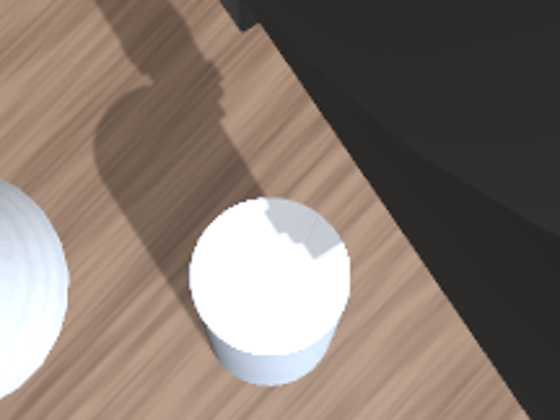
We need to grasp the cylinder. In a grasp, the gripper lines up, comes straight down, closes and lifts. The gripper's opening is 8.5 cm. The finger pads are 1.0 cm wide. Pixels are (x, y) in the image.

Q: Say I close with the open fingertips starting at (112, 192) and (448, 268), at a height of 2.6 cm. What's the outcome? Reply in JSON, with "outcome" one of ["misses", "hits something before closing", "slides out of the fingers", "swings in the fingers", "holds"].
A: {"outcome": "slides out of the fingers"}
